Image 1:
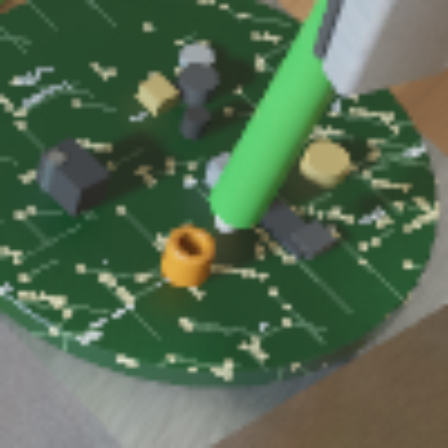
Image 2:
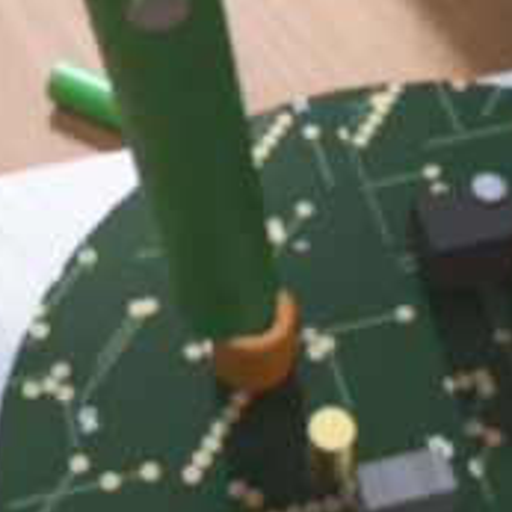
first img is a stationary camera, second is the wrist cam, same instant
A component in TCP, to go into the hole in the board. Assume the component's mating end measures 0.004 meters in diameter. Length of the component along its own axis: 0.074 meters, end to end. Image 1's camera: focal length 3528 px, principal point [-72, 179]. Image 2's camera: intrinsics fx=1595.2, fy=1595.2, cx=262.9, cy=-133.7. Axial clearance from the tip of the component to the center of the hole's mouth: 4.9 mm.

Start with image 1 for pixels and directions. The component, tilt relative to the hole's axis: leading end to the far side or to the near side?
far side

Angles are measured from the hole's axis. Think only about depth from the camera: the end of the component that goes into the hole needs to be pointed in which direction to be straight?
Toward the camera

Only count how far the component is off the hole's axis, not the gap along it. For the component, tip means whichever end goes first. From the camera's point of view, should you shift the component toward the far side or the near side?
The near side

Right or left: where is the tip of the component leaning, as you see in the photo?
left

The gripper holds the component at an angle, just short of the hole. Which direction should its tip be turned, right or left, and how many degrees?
Right, 8 degrees
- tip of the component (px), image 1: [225, 224]
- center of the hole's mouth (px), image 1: [192, 243]
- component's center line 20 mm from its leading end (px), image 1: [267, 150]
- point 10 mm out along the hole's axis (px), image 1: [204, 202]
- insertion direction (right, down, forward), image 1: [-0.14, 0.66, 0.74]
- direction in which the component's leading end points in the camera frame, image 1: [-0.26, 0.58, 0.77]
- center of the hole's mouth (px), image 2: [252, 313]
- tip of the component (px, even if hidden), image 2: [234, 322]
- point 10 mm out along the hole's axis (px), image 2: [253, 247]
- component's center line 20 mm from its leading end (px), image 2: [203, 197]
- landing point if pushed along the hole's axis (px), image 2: [234, 354]
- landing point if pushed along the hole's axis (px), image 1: [219, 244]
